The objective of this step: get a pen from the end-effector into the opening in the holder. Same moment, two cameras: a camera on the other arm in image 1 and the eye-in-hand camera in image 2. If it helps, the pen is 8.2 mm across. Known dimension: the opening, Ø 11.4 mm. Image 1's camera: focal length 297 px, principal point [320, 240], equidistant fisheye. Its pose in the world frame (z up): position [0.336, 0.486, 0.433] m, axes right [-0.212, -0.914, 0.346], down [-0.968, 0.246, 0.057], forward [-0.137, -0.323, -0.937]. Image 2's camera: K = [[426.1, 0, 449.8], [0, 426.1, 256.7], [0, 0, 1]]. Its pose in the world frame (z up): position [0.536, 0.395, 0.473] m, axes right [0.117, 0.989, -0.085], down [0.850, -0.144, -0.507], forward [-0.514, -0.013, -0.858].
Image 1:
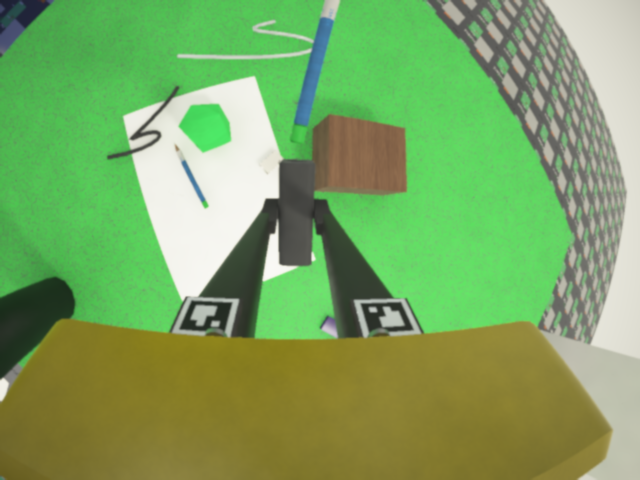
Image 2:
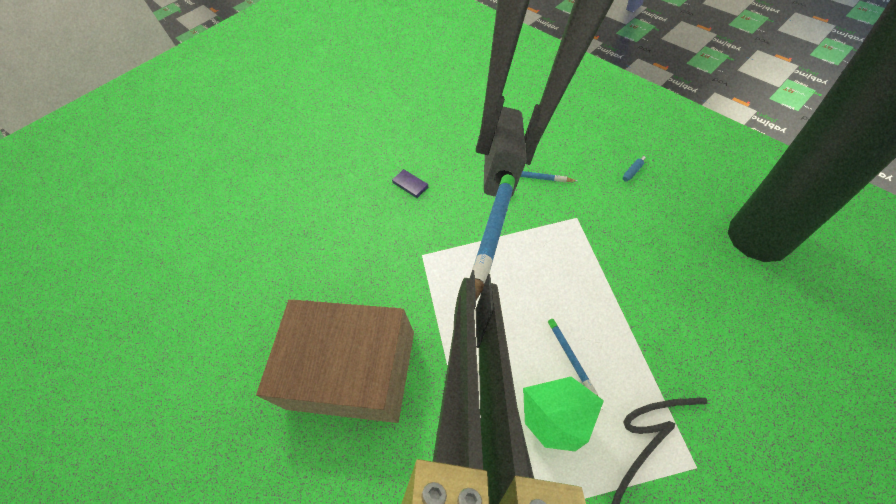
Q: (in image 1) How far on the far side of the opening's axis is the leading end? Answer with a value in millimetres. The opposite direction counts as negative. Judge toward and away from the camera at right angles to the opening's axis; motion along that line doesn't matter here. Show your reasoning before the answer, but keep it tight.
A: Image 1: leading end at [296, 143], opening at [296, 160]
Image 2: leading end at [508, 179], opening at [503, 178]
Let g be the gap along the axis, d the offset away from image 1's camera, and s the offset to the right in image 1
s ≈ -0.7 mm
In image 1 it looks 10.2 mm out along the axis: 1.0 g + 0.07 d = 10.2
In image 2 it looks 1.0 mm out along the axis: 0.56 g + 0.79 d - 0.26 s = 1.0
Solving: g = 10.7 mm, d = -6.5 mm
Final answer: -6.5

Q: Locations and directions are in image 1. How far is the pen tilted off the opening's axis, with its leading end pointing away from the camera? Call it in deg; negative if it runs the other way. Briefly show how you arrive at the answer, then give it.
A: If it were straight, the pen would be seen about 90° from end-on
It's seen about 88° from end-on
Its rear end leans 90 - 88 = 2° towards the camera, so its leading end points away from the camera
Final answer: 2

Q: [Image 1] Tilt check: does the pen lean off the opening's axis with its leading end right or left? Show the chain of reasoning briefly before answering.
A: Leading end at [296, 143]
50 mm back along its center line: [316, 59]
If it were straight, that would be at [299, 58]
The difference has a component of 16.5 px right
At about 1.78 px/mm, that's 16.5 / 1.78 = 9.3 mm
Its rear end leans asin(9.3 / 50) = 11° that way, so its leading end points left
Final answer: Left
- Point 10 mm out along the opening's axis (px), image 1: [297, 144]
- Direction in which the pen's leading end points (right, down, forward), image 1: [-0.23, 0.92, 0.33]
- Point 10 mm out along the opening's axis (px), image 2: [504, 187]
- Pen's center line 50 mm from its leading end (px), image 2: [493, 228]
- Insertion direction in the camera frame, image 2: [0.08, -0.70, 0.71]
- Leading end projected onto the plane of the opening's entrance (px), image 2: [508, 170]
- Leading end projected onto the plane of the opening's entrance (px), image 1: [295, 161]

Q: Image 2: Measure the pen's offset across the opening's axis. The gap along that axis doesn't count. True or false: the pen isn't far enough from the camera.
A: True

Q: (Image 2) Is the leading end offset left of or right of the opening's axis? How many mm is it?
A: Right, 2.7 mm

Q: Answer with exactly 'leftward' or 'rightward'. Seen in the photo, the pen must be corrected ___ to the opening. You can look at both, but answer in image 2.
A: leftward
